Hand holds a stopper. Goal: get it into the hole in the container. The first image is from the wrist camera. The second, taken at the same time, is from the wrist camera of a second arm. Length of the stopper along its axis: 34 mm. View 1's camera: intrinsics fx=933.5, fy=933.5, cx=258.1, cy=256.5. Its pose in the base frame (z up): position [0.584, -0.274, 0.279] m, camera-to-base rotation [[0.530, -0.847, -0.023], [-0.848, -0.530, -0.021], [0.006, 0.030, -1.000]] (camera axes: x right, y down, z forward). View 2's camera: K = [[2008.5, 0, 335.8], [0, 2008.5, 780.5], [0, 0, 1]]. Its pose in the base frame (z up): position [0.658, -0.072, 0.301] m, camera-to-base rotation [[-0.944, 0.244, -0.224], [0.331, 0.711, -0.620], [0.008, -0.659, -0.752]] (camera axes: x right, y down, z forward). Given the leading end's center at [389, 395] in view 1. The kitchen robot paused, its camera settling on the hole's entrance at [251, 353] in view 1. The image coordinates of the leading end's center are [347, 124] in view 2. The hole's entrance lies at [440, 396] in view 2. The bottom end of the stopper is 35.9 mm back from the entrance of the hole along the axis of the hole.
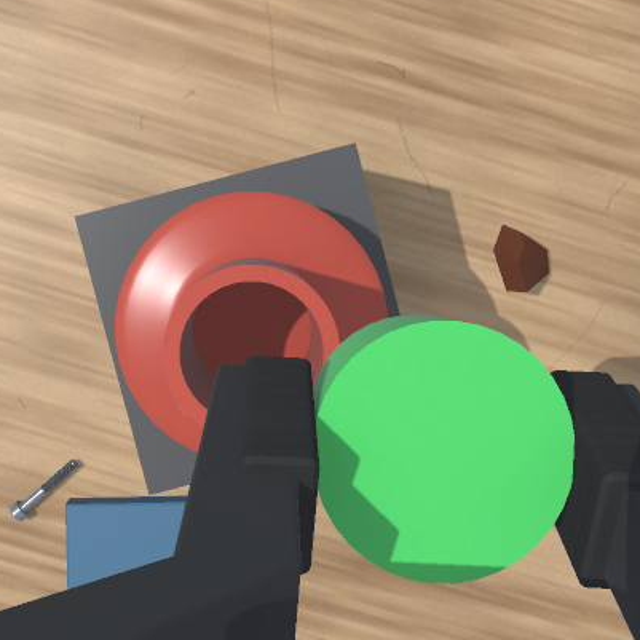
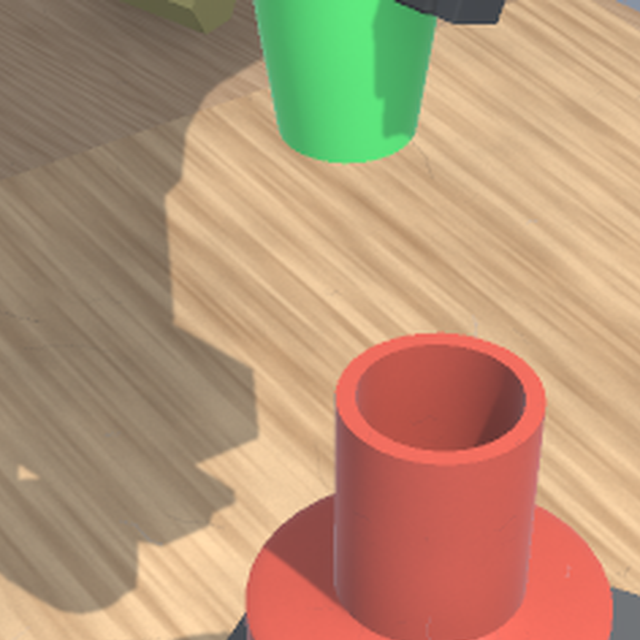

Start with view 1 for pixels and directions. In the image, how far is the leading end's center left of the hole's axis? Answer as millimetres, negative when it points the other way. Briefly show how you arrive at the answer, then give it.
Leading end at [389, 395], hole at [251, 353]
Gap along the axis ≈ 35.9 mm
Pushed straight in, it lands at [358, 357]
Its miss has a component of 107.2 px right
Scale that way ≈ 5.89 px/mm
Offset = 107.2 / 5.89 = 18.2 mm
Answer: -18.2
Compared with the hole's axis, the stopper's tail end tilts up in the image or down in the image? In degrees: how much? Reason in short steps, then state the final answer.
Leading end at [389, 395]
30 mm back along its center line: [434, 442]
If it were straight, that would be at [433, 449]
The difference has a component of 6.5 px up in the image
At about 10.01 px/mm, that's 6.5 / 10.01 = 0.6 mm
Its tail end leans asin(0.6 / 30) = 1° that way, so its leading end points down in the image
Answer: up, 1°
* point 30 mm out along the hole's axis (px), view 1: [251, 382]
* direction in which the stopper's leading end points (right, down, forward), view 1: [-0.01, -0.01, 1.00]
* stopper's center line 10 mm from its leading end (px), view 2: [347, 55]
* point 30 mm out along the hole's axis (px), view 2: [451, 213]
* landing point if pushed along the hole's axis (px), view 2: [344, 344]
